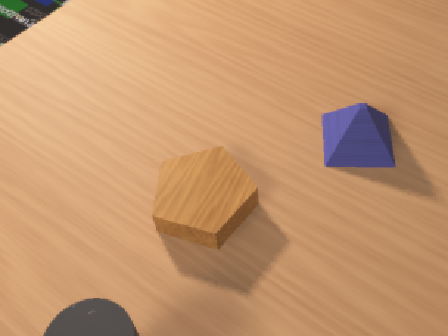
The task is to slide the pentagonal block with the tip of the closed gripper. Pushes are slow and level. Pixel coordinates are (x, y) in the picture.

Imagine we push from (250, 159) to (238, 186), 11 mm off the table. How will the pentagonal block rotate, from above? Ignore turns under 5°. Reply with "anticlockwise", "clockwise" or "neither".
clockwise
